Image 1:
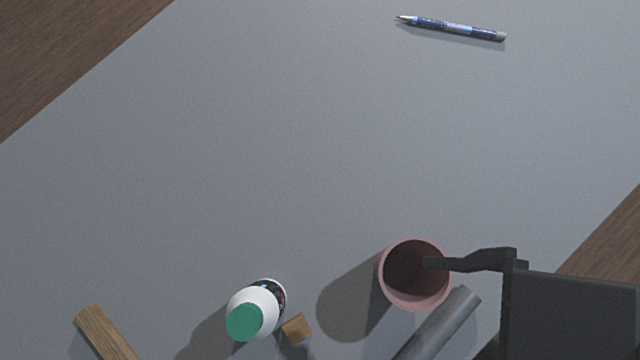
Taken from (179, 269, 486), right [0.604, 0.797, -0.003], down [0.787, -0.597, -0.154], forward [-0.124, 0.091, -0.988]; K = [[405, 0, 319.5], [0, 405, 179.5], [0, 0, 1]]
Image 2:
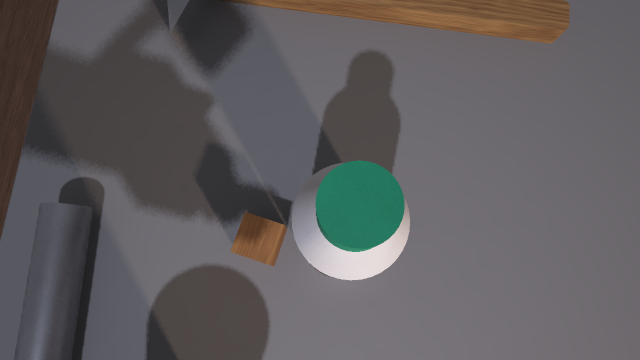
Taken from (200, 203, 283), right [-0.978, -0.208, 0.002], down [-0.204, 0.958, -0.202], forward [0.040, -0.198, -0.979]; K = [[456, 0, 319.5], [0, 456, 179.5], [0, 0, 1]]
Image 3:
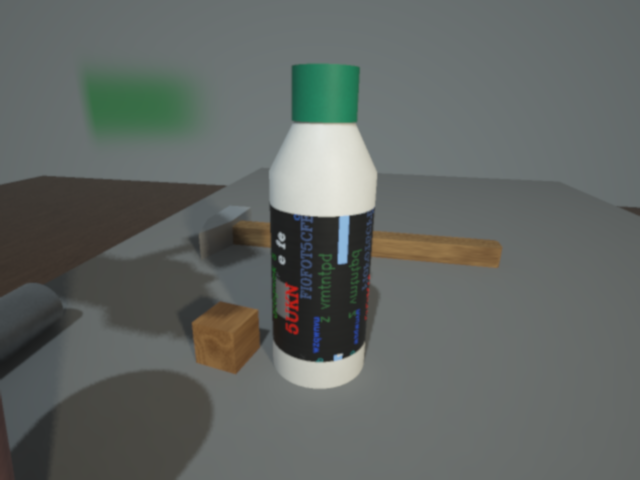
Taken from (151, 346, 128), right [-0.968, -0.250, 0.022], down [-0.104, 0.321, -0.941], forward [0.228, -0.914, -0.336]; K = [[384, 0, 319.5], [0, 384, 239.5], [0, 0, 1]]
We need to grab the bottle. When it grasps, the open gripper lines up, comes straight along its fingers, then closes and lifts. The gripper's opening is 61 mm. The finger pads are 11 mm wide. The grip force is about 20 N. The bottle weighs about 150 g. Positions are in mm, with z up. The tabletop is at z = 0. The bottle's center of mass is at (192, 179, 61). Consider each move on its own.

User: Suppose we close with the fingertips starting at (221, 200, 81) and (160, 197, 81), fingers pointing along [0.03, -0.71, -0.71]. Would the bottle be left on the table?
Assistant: Yes.

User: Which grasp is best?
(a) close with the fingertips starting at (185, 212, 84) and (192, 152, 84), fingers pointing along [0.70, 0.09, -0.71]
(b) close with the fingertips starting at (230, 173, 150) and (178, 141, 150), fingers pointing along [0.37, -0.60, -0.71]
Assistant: (a)

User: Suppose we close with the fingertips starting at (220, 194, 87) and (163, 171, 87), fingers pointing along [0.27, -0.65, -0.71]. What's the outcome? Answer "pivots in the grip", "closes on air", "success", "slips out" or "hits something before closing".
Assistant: success

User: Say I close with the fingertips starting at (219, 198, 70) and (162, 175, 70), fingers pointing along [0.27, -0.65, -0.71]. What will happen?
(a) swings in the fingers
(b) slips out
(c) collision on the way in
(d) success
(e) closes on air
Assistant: d

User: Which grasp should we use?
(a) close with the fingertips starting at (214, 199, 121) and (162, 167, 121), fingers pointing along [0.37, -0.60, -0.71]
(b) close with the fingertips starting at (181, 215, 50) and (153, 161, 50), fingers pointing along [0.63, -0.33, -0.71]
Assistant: (a)
